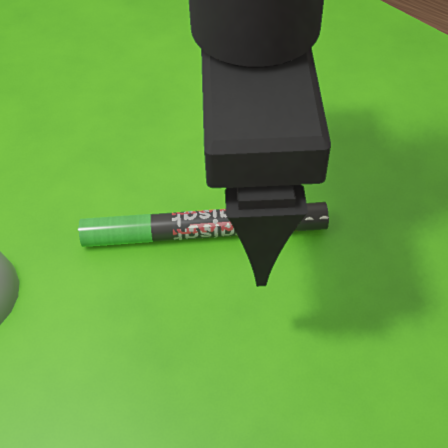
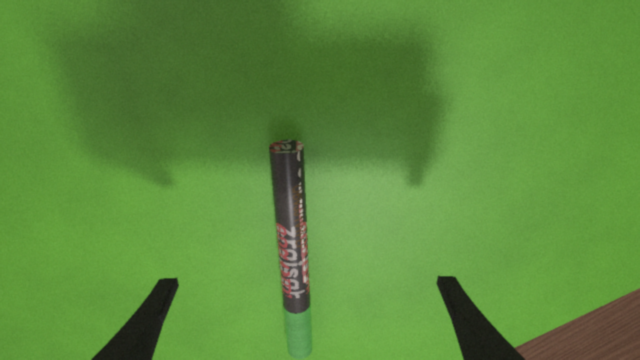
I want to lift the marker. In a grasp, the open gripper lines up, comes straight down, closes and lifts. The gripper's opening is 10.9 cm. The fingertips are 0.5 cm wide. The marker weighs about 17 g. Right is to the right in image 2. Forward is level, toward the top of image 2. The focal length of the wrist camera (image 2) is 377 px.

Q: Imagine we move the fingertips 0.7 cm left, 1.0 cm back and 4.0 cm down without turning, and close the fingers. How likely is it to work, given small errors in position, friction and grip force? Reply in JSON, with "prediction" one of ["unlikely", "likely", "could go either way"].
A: {"prediction": "could go either way"}

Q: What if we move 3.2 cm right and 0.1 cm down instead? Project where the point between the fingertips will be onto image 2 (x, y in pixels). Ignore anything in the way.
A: (383, 277)

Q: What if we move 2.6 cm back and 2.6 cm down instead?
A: (309, 281)

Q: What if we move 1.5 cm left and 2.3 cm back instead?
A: (275, 319)

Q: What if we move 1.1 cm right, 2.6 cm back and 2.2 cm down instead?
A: (331, 286)

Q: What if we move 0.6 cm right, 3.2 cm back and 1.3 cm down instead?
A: (322, 309)

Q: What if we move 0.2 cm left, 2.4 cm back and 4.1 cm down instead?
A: (305, 259)

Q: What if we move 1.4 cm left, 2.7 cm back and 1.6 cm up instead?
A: (277, 355)
